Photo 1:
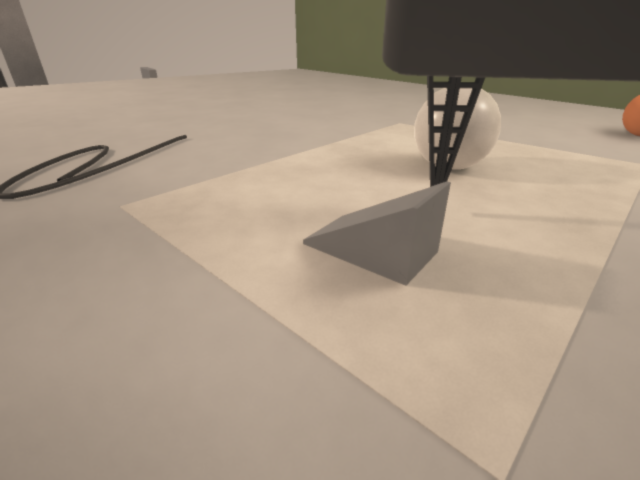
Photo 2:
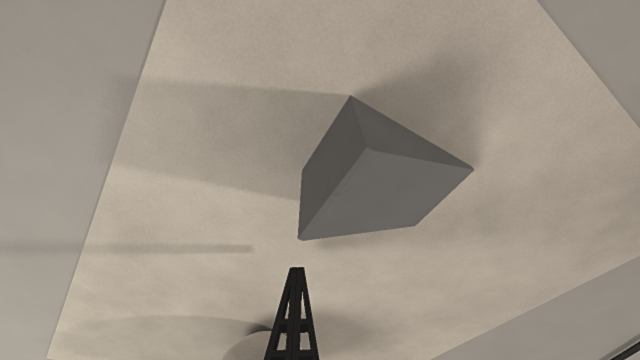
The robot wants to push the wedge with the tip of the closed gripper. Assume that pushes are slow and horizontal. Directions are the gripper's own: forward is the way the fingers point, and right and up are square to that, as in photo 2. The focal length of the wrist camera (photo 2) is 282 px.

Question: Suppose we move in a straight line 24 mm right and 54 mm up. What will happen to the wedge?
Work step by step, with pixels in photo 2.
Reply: The push goes from (297, 271) to (352, 185).
In photo 2, it goes mostly up.
The center of mass is at (375, 177).
The push's line passes left of the center of mass.
Pushing up, left of the center of mass, turns it clockwise.
Answer: It slides, and turns clockwise by about 10° (seen from above).

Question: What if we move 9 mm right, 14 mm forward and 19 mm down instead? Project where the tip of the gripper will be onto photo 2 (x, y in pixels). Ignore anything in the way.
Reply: (315, 271)
